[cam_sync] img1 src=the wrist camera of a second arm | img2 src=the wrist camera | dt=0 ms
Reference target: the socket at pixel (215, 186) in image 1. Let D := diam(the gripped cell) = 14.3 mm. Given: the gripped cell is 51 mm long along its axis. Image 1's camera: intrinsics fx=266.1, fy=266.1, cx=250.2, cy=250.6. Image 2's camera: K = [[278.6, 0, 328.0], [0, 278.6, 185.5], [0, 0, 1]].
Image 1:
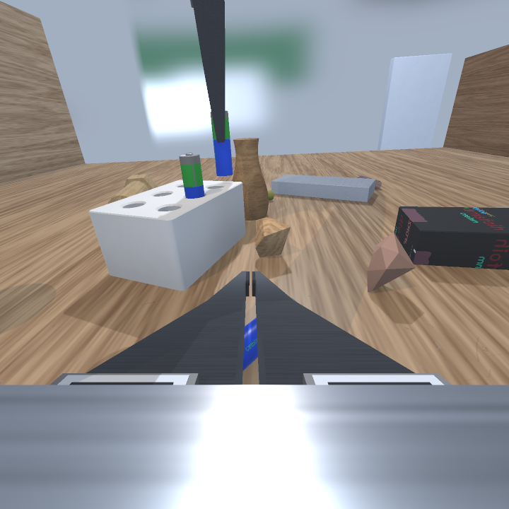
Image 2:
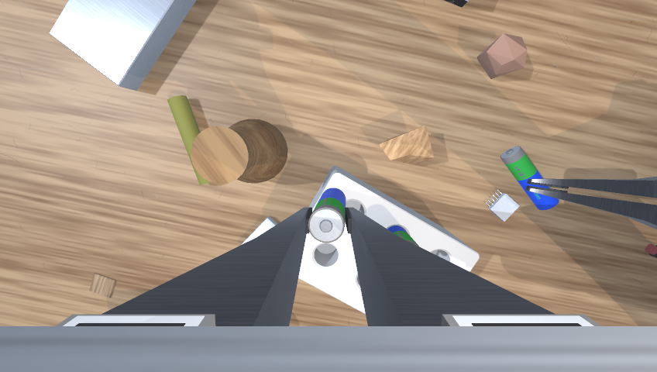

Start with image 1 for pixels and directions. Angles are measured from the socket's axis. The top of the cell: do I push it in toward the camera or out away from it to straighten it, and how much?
In toward the camera, 4.1 degrees
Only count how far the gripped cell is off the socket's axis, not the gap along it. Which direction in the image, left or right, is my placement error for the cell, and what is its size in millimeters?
Right, 9.1 mm
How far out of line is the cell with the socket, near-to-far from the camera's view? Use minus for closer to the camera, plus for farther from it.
+11.3 mm
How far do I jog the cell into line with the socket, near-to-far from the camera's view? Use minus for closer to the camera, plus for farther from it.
-11.3 mm
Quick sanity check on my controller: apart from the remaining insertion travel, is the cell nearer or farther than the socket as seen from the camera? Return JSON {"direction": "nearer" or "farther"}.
{"direction": "farther"}
